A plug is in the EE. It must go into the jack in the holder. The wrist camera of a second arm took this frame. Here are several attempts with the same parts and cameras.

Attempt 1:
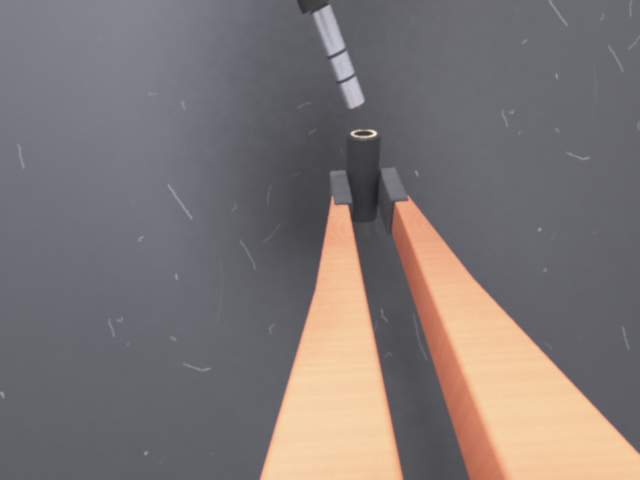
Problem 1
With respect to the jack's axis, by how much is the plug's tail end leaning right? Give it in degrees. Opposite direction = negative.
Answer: -22

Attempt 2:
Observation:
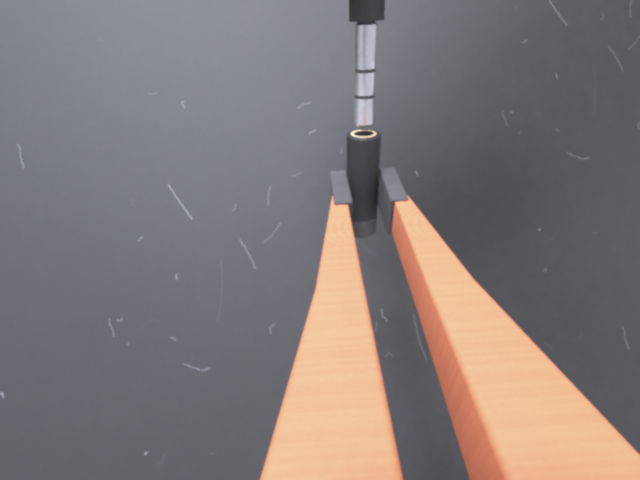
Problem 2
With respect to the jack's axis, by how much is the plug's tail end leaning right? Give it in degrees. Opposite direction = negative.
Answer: 0

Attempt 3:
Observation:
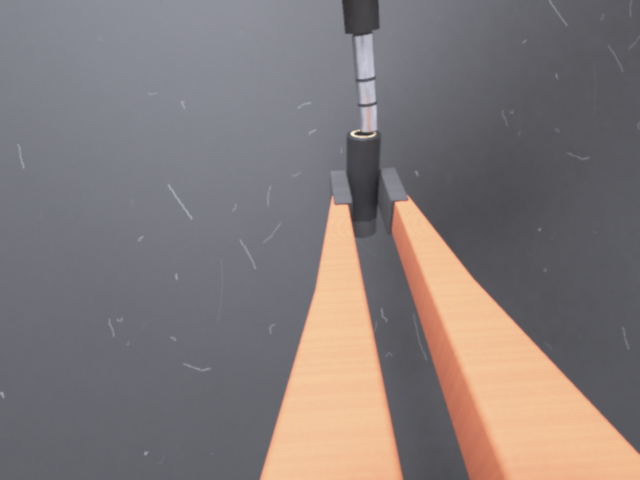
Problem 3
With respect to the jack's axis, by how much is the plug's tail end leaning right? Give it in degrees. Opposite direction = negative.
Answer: -6

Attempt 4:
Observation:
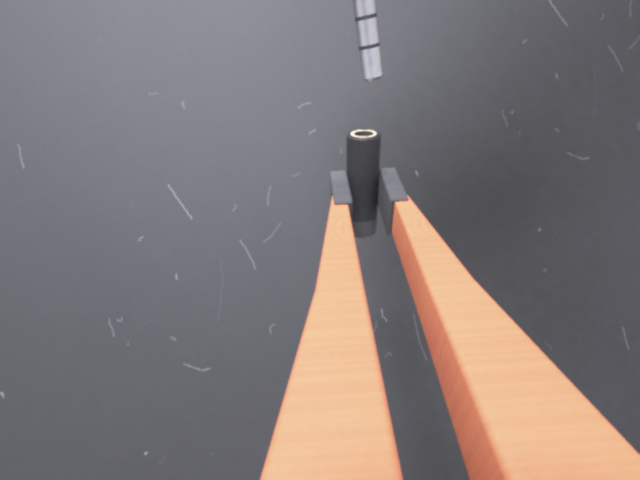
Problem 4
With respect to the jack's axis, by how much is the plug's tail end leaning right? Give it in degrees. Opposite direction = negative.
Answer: -9

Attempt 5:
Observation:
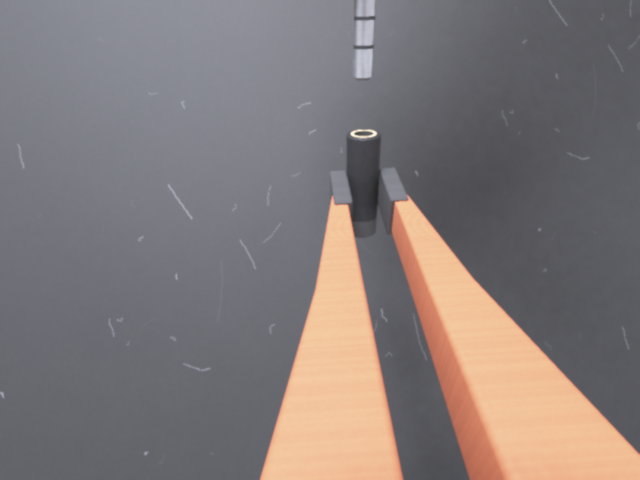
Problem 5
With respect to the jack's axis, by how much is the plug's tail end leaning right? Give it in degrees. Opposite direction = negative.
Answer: +1
